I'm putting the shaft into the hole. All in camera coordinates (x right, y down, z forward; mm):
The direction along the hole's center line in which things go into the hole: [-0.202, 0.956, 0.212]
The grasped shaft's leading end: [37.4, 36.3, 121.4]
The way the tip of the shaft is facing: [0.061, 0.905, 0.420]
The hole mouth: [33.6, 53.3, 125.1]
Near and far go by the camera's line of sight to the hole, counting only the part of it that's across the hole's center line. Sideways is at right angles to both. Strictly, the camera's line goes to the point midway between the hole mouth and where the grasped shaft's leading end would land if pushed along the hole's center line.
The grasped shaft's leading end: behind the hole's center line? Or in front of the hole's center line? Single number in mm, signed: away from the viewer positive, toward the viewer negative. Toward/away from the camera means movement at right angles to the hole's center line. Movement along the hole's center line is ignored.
0.2
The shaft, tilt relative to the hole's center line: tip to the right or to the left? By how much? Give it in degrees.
Right, 8°
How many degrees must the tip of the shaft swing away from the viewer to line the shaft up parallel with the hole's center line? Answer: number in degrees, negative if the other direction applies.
-18
